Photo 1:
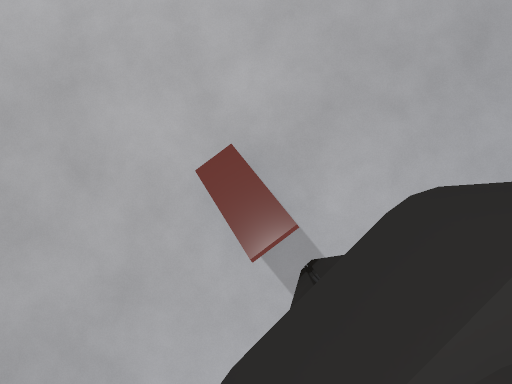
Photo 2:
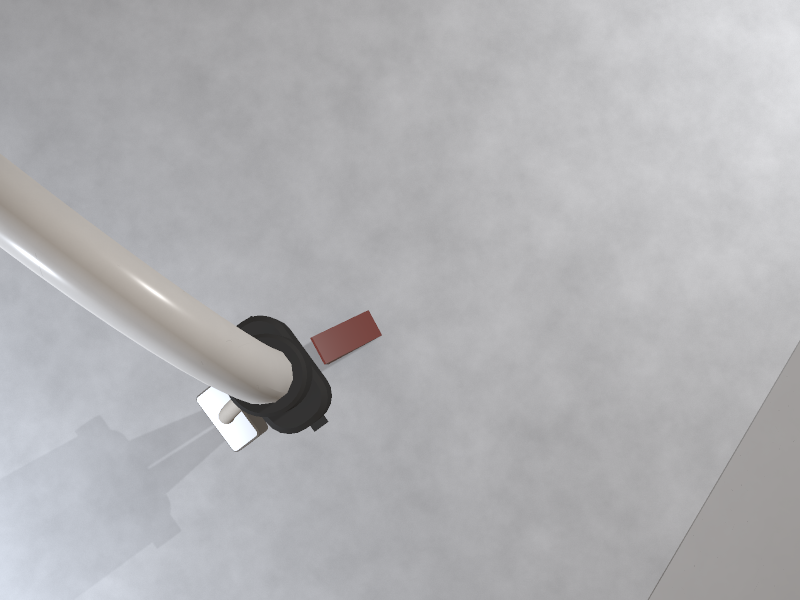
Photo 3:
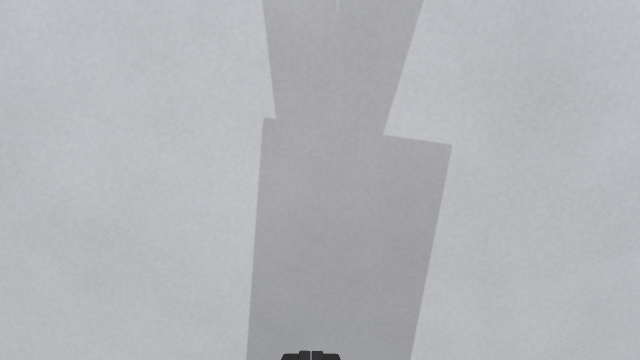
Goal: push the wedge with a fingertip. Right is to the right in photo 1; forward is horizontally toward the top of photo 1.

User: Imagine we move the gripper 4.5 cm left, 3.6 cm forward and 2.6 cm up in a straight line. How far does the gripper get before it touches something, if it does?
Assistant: About 2.6 cm
